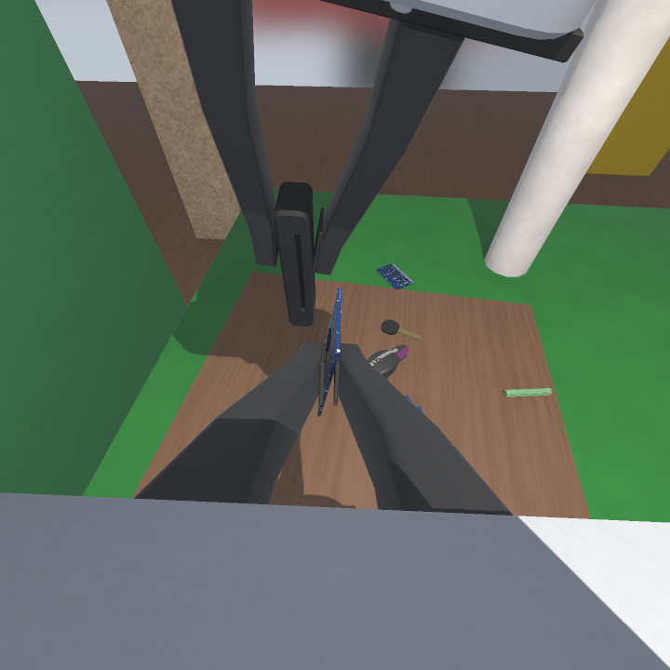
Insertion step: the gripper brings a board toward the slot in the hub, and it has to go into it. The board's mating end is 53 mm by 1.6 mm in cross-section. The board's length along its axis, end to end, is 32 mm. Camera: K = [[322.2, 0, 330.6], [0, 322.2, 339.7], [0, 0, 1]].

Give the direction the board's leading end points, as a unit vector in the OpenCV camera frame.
[0.04, -0.79, 0.61]
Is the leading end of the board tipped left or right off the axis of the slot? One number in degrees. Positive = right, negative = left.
0
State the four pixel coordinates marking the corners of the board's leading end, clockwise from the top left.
(337, 288), (341, 289), (324, 359), (321, 359)
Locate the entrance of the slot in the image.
(300, 278)
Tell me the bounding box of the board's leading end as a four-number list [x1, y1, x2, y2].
[321, 288, 341, 359]
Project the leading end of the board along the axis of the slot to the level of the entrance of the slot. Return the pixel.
(332, 287)
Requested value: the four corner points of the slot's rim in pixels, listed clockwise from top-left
(294, 234), (299, 234), (305, 311), (301, 310)
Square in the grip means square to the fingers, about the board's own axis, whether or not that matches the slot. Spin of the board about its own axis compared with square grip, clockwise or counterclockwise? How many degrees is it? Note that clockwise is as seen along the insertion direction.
clockwise, 7°
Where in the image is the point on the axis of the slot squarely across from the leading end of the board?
(295, 320)
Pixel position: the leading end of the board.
(329, 329)
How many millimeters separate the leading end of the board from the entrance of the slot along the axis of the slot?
25.6 mm
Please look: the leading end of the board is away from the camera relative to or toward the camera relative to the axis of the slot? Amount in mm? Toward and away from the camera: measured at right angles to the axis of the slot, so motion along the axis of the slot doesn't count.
away, 3.9 mm
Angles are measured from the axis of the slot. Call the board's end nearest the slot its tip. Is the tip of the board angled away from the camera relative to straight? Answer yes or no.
yes
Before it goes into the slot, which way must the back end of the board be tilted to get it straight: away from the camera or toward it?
The back end must be tilted 6° away from the camera.
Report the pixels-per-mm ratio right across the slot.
2.0
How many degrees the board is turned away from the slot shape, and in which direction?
7° clockwise
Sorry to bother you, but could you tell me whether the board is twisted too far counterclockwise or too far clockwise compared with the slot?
Clockwise
